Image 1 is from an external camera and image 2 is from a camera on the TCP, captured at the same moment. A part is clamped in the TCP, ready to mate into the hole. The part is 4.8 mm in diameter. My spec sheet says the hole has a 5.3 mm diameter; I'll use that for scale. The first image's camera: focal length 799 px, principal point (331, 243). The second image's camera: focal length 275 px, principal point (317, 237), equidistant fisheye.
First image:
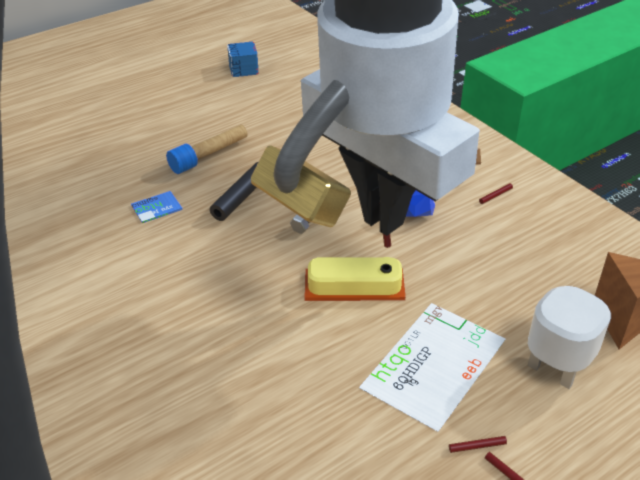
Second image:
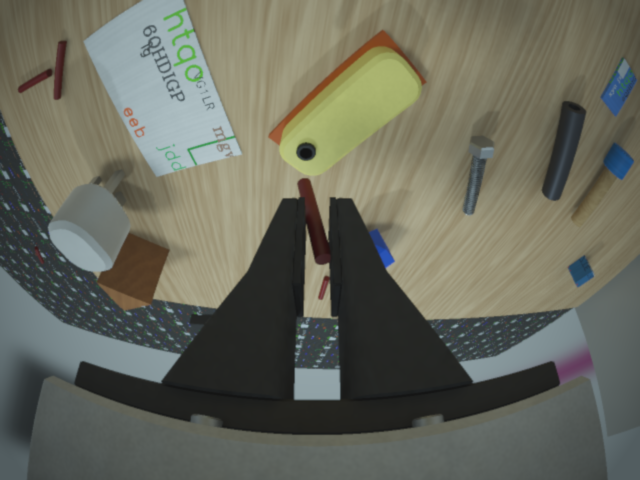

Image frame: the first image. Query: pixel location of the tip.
(387, 245)

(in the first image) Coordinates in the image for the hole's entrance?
(386, 267)

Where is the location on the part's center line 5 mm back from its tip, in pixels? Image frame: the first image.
(387, 239)

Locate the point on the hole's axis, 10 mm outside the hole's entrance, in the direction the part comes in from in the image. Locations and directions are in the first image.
(386, 256)

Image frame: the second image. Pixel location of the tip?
(304, 183)

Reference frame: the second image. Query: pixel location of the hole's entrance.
(306, 153)

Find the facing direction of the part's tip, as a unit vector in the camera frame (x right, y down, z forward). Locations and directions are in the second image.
[-0.19, -0.75, 0.63]

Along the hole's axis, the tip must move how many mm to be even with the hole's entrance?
19.1 mm

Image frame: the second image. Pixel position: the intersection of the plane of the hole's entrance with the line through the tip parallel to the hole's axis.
(305, 153)

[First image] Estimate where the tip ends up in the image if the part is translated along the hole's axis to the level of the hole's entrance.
(386, 267)

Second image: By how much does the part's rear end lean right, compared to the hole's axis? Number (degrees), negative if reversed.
11

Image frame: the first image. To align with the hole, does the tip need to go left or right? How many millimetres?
left, 0.1 mm
